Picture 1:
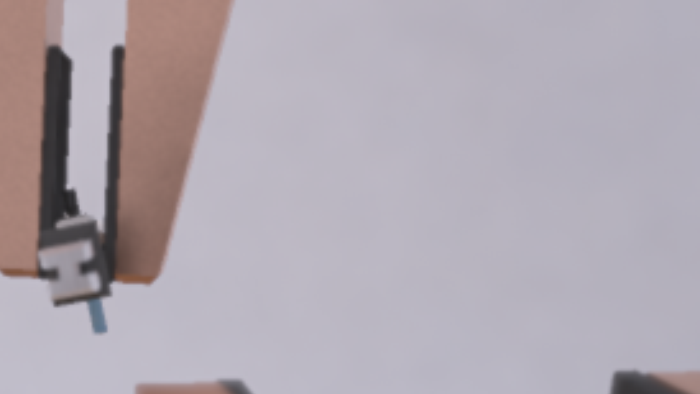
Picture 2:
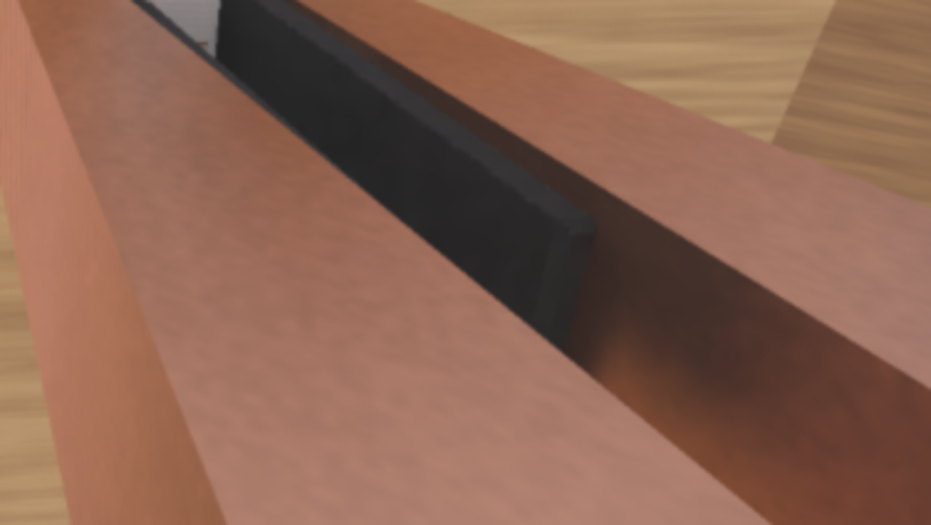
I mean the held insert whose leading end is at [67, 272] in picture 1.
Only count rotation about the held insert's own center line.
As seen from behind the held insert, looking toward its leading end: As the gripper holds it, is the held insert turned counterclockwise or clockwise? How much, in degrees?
clockwise, 14°
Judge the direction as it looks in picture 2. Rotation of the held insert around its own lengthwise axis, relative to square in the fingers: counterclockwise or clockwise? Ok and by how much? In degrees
clockwise, 14°
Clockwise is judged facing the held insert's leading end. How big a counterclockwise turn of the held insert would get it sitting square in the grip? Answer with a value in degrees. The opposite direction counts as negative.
-14
